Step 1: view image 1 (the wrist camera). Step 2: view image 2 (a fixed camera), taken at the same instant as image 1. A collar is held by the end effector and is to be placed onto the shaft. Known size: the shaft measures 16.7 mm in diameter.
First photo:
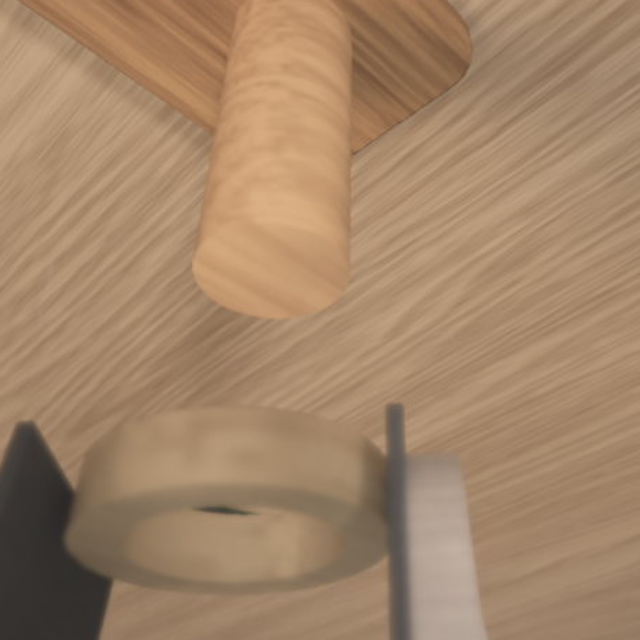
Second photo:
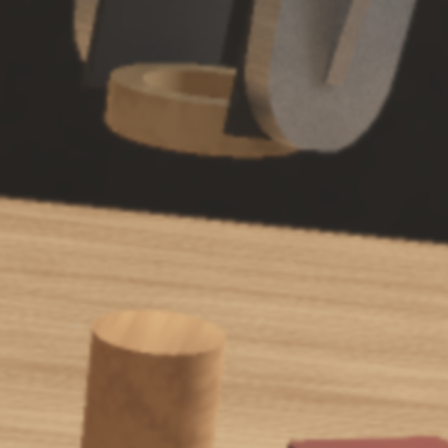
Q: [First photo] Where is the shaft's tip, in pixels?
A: [272, 274]
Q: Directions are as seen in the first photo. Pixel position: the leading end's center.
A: [243, 476]
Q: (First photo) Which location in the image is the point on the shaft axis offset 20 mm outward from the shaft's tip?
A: [257, 443]
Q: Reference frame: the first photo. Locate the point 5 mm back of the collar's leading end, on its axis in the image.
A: [237, 535]
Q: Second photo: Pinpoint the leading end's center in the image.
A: [207, 132]
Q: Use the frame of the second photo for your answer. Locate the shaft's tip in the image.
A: [159, 331]
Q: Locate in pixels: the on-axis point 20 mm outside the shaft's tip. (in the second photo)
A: [175, 176]
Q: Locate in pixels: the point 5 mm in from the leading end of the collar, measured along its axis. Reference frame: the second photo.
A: [211, 92]
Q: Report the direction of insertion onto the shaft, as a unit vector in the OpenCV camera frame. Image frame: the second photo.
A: [-0.13, 0.97, 0.20]
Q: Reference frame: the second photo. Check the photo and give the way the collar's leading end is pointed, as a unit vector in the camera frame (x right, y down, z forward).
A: [-0.13, 0.97, 0.20]
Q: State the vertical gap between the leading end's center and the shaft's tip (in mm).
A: 25.2 mm
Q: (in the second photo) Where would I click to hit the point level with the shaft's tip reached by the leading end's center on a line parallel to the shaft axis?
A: [186, 326]
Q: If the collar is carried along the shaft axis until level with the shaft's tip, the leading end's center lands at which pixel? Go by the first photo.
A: [265, 247]
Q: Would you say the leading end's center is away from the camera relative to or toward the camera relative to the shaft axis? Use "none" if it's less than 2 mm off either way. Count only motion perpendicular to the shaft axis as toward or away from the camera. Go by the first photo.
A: toward
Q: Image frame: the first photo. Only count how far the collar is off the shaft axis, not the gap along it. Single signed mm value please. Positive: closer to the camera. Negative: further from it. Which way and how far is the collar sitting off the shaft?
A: 4.4
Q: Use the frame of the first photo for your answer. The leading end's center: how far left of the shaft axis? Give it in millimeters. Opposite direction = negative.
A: +1.0
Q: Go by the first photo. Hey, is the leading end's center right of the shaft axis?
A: no
